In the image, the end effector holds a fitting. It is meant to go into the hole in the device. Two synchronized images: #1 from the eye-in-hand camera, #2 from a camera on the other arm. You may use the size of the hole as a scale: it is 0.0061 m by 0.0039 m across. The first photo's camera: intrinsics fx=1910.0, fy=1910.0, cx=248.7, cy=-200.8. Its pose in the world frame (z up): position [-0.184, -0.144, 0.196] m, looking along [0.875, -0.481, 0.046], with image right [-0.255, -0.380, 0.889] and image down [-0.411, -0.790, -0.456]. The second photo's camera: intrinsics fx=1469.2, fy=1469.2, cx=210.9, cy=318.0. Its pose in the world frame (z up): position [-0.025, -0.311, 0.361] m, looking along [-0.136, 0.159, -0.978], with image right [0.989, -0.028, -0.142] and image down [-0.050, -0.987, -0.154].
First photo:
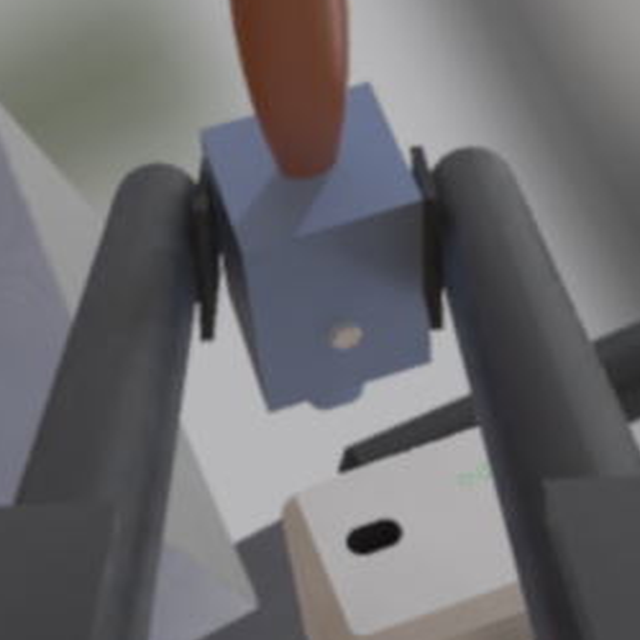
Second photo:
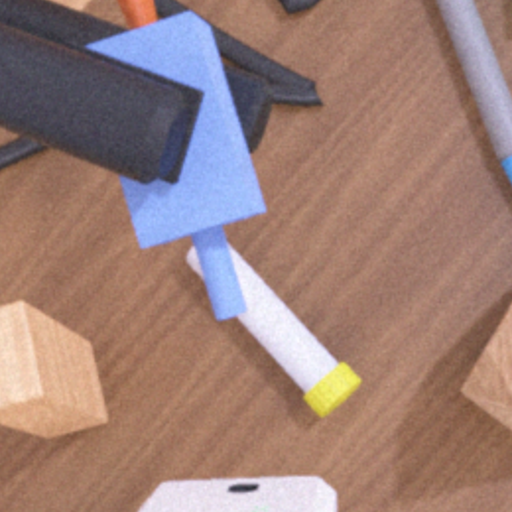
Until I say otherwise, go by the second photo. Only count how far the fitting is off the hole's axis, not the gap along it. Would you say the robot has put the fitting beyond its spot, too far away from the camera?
Yes
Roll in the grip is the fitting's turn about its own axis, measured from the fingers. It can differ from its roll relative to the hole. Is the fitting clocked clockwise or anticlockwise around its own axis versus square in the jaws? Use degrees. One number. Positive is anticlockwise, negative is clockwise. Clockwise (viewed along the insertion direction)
15
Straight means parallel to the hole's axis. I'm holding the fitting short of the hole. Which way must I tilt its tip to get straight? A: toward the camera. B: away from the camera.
B
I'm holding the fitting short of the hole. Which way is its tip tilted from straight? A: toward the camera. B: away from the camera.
A
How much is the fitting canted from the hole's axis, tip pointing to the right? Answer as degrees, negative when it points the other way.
14
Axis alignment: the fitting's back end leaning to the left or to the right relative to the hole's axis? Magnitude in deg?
left, 14°
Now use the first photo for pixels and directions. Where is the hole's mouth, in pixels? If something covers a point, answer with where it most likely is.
(374, 536)
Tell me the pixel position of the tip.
(335, 391)
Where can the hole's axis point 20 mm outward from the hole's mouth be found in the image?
(348, 393)
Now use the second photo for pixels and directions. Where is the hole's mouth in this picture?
(243, 488)
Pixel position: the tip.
(232, 315)
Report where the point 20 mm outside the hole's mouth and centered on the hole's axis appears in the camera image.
(233, 325)
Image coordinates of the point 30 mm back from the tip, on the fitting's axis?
(159, 78)
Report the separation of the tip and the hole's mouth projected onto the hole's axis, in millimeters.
21.1 mm
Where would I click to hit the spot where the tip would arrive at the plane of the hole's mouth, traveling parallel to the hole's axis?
(242, 485)
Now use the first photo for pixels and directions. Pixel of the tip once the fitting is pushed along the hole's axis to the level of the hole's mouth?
(362, 542)
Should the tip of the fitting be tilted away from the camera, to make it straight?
No
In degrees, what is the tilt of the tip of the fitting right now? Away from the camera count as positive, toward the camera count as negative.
+14°
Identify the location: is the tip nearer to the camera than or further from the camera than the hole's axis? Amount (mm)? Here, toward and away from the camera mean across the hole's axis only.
nearer, 0.4 mm
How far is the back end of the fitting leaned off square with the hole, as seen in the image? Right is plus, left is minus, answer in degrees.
2°
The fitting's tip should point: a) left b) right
b
